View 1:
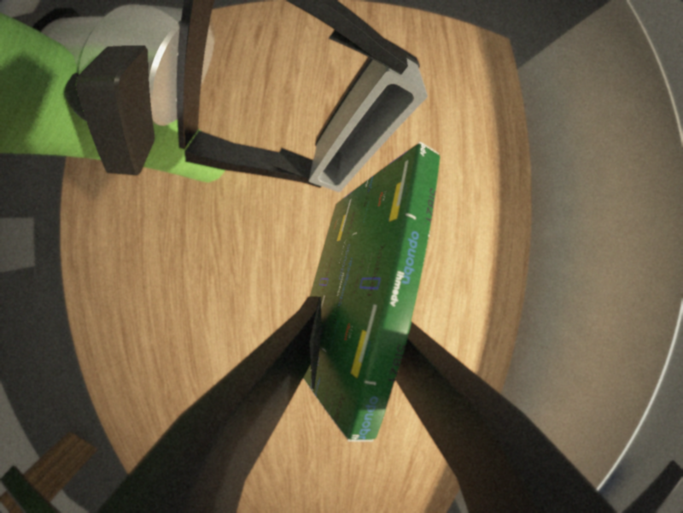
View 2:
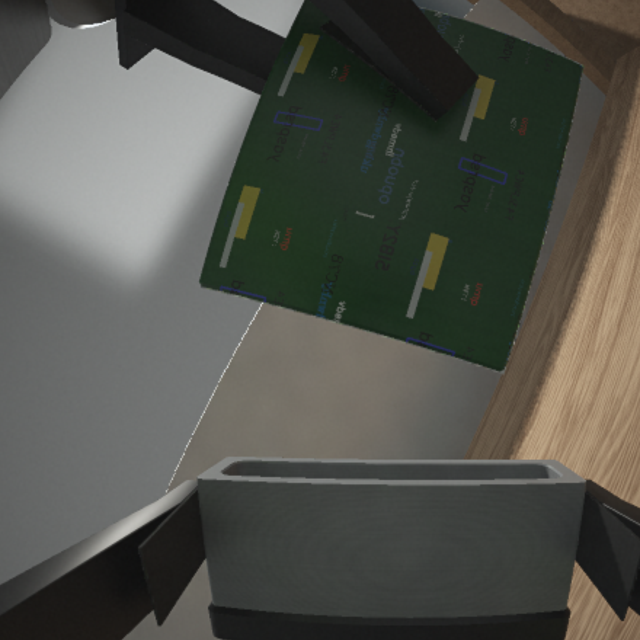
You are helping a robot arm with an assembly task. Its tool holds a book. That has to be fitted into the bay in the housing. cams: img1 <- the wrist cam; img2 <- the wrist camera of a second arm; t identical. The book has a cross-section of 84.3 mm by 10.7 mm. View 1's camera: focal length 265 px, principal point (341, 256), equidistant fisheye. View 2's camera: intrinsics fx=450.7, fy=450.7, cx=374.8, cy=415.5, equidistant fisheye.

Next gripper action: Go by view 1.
Swing the book's tail end 11.1 deg to the right and 12.6 deg nearer to the camera, pivoting on its leading end. Turn it 3.0 deg clockwise, as seen from its tail end. Move the book 9.5 mm to the left and 7.4 mm further from the camera. Then guide it straight in.

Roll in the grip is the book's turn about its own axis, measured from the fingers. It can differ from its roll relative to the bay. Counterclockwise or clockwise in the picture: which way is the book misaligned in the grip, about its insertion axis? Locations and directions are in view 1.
clockwise

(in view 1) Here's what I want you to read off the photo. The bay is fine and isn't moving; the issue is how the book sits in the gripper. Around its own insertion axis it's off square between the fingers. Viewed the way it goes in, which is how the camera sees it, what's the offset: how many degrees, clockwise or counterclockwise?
21.3 degrees clockwise
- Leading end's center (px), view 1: (375, 183)
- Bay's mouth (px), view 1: (358, 143)
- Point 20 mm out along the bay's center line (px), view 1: (357, 167)
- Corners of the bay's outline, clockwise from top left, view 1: (390, 81), (416, 96), (336, 187), (316, 179)
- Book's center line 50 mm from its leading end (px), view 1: (349, 285)
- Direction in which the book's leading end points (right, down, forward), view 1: [0.25, -0.95, 0.18]
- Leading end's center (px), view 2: (349, 326)
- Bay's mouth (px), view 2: (391, 470)
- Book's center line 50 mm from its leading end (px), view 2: (403, 152)
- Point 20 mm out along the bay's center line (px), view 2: (392, 394)
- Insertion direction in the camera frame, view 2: [0.00, 0.99, 0.14]
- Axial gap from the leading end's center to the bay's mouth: 37.4 mm
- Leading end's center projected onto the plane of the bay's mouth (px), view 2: (350, 466)
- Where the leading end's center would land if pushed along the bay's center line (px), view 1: (375, 134)
